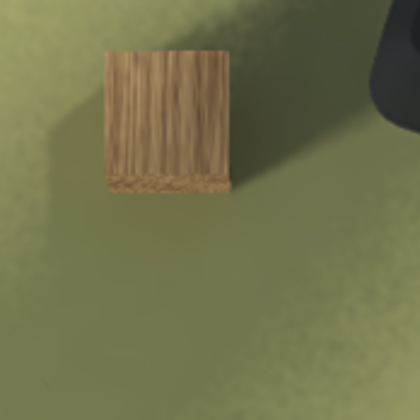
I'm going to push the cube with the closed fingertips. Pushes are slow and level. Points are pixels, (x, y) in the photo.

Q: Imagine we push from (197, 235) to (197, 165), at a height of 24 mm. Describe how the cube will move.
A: It slides, and turns counterclockwise by about 15° (seen from above).
